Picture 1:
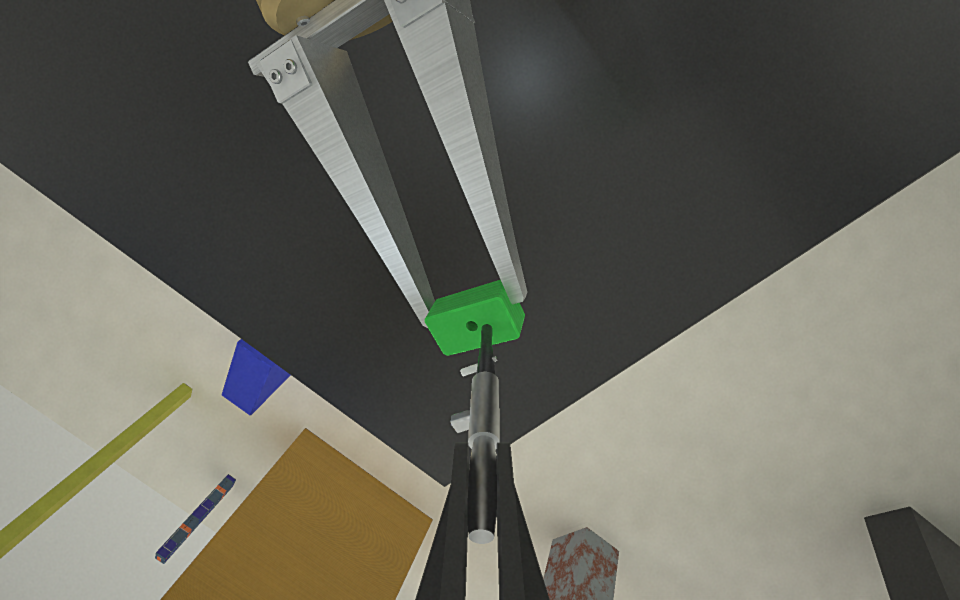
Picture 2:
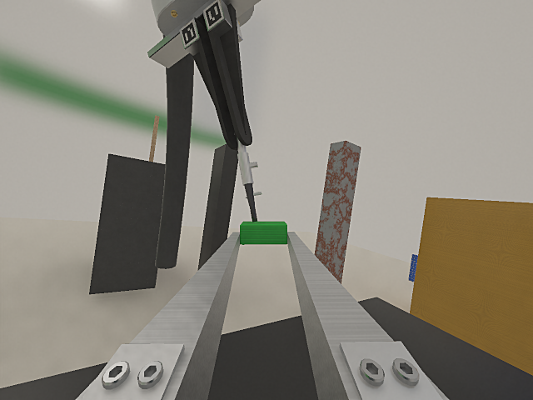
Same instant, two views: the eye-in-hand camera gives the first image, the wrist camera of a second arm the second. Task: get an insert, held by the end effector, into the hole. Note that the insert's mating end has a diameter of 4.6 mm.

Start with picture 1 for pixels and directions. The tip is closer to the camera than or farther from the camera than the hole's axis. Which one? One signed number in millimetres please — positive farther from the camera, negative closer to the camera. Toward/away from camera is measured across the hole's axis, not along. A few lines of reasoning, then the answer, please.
Picture 1: tip at (486, 328), hole at (471, 326)
Picture 2: tip at (255, 221), hole at (262, 222)
Let g be the gap along the axis, d the offset away from picture 1's camera, and s the offset to the right in picture 1
s ≈ 6.1 mm
In picture 1 it looks -1.6 mm out along the axis: 0.62 g + 0.79 d - 0.02 s = -1.6
In picture 2 it looks 0.9 mm out along the axis: 0.99 g + 0.09 d + 0.08 s = 0.9
Solving: g = 0.6 mm, d = -2.4 mm
Answer: -2.4
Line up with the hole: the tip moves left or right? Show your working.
Tip at (486, 328), hole at (471, 326)
Gap along the axis ≈ 0.6 mm
Pushed straight in, it lands at (487, 327)
Its miss has a component of 14.7 px right
Scale that way ≈ 2.39 px/mm
Offset = 14.7 / 2.39 = 6.2 mm
Answer: left
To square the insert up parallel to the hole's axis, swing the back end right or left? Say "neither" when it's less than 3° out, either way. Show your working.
Tip at (486, 328)
50 mm back along its center line: (484, 420)
If it were straight, that would be at (453, 416)
The difference has a component of 29.7 px right
At about 3.11 px/mm, that's 29.7 / 3.11 = 9.5 mm
Its back end leans asin(9.5 / 50) = 11° that way, so its tip points left
Answer: left
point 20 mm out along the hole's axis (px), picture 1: (459, 355)
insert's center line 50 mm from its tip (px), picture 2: (244, 164)
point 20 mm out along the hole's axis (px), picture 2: (262, 198)
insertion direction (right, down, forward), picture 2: [0.00, 1.00, 0.01]
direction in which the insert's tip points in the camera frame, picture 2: [0.18, 0.98, -0.08]
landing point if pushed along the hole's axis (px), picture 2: (255, 222)
